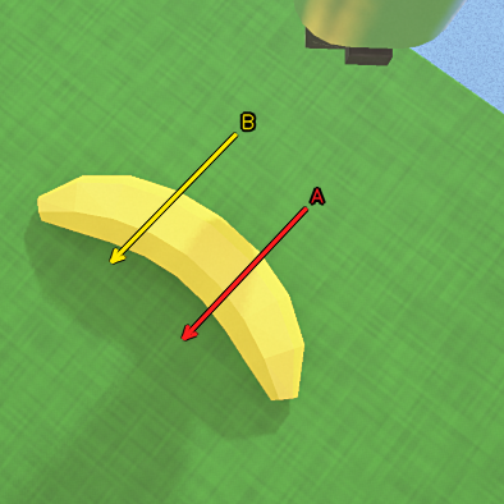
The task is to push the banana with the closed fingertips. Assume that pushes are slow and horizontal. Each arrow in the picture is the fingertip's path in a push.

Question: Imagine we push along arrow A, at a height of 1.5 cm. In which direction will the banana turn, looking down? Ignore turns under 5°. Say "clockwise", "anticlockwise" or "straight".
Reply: clockwise
